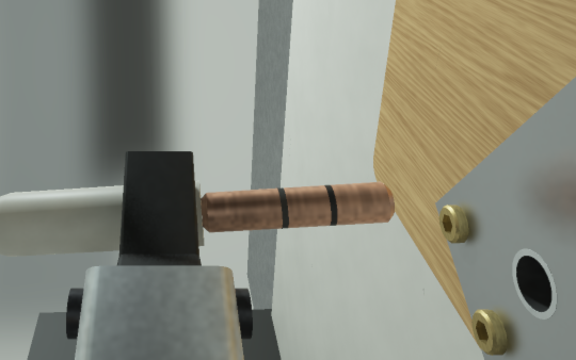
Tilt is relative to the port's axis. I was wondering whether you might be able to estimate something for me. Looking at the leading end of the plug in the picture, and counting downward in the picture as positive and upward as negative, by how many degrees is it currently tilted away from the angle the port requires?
-2°

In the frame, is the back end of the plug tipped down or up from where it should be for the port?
down

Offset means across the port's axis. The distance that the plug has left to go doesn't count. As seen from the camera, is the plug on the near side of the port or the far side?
far

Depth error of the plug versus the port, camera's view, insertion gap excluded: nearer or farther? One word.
farther

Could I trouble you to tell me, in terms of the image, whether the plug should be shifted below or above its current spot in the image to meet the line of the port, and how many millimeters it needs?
Below, 11.5 mm

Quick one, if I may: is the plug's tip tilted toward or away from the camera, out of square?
Toward

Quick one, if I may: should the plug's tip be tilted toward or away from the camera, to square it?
Away

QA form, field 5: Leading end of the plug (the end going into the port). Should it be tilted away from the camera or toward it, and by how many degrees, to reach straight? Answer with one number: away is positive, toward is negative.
4°
